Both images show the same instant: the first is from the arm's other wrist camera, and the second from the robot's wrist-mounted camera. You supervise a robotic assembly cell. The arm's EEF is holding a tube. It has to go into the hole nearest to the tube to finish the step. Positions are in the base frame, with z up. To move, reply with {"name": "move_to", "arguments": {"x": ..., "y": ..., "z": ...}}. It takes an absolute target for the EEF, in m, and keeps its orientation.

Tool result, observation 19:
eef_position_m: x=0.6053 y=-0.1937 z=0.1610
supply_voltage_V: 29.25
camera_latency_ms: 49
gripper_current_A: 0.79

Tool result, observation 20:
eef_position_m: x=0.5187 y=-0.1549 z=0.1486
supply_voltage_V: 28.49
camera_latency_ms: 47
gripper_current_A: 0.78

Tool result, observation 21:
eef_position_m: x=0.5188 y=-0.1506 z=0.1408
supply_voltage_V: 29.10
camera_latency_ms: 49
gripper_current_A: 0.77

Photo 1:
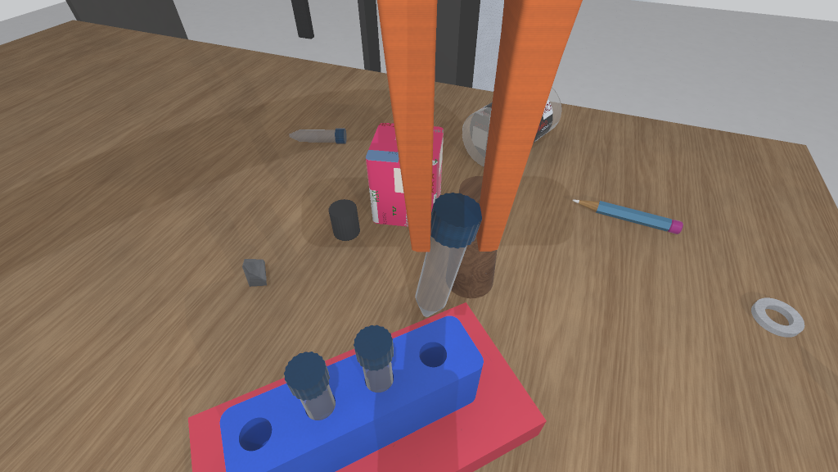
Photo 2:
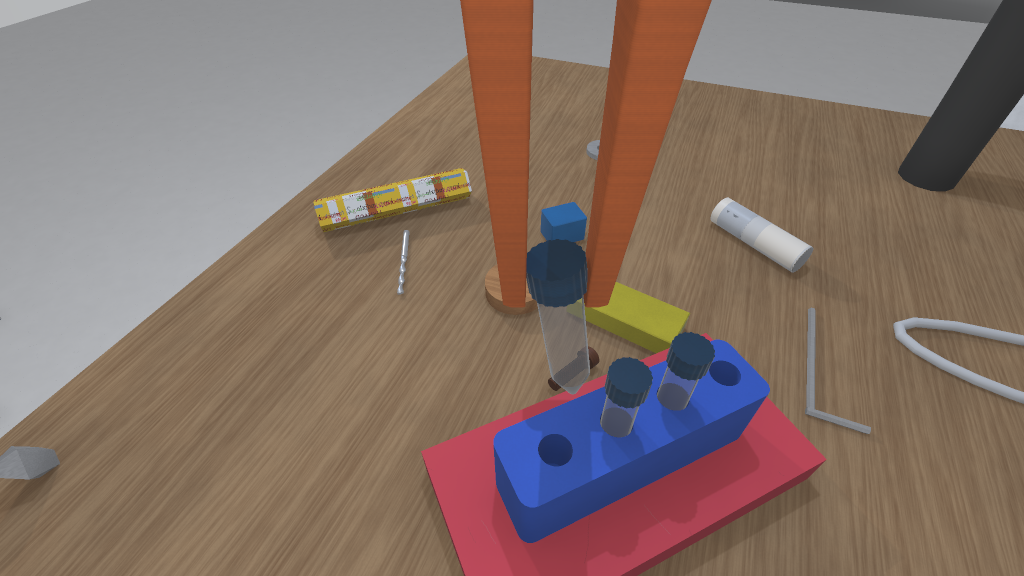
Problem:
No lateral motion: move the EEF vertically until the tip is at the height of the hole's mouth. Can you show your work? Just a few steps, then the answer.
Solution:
Now at x=0.5188 y=-0.1506 z=0.1408
Move by x=0.0000 y=0.0000 z=-0.0380
x: 0.5188 + 0.0000 = 0.5188
y: -0.1506 + 0.0000 = -0.1506
z: 0.1408 - 0.0380 = 0.1028
Final answer: {"name": "move_to", "arguments": {"x": 0.5188, "y": -0.1506, "z": 0.1028}}

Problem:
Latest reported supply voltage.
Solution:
29.10 V
